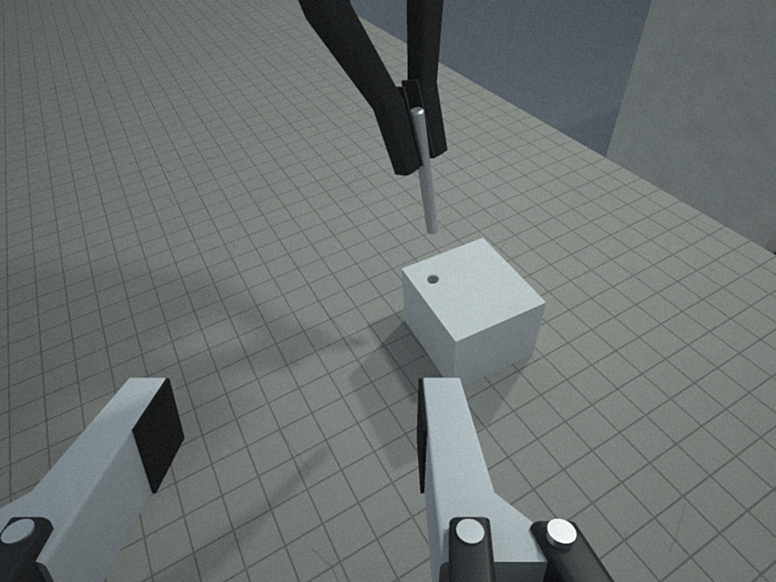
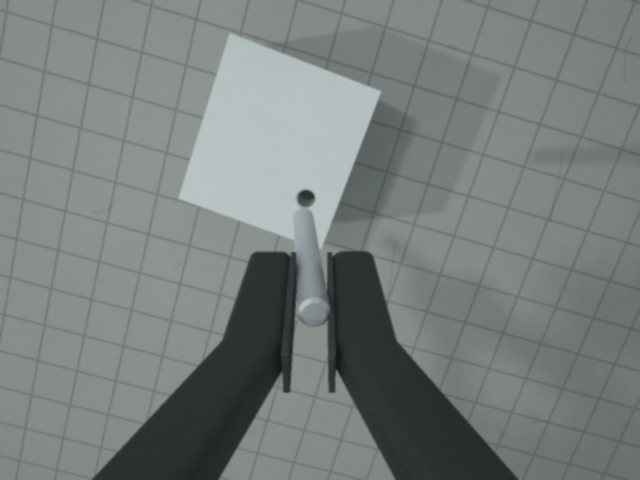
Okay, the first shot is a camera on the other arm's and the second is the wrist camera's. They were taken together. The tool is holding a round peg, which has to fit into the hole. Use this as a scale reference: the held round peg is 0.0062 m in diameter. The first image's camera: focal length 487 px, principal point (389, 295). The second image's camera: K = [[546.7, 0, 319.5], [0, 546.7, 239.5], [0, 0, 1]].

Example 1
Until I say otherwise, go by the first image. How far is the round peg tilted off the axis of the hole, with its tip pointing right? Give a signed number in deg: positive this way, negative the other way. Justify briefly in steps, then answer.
Tip at (432, 231)
50 mm back along its center line: (420, 143)
If it were straight, that would be at (433, 143)
The difference has a component of 12.4 px left
At about 2.26 px/mm, that's 12.4 / 2.26 = 5.5 mm
Its tail end leans asin(5.5 / 50) = 6° that way, so its tip points right
Final answer: 6

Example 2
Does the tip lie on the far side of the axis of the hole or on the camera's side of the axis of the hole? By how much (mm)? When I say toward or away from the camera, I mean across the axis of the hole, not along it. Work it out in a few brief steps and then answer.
Tip at (432, 231), hole at (432, 278)
Gap along the axis ≈ 34.7 mm
Pushed straight in, it lands at (432, 278)
Its miss has a component of 0.1 px towards the camera
Scale that way ≈ 1.24 px/mm
Offset = 0.1 / 1.24 = 0.1 mm
Final answer: Camera's side, 0.1 mm

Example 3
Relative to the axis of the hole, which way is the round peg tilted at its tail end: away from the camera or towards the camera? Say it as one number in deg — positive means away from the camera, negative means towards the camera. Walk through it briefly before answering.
If it were straight, the round peg would be seen about 51° from end-on
It's seen about 51° from end-on
Its tail end leans 51 - 51 = 0°
Final answer: 0
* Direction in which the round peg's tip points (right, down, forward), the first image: [0.17, 0.69, 0.71]
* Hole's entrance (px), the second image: (306, 198)
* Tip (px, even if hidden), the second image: (303, 217)
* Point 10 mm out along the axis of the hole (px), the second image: (305, 203)
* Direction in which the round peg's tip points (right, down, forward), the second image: [-0.06, -0.32, 0.94]
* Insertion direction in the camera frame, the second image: [0.00, -0.24, 0.97]
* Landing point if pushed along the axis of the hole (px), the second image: (306, 198)
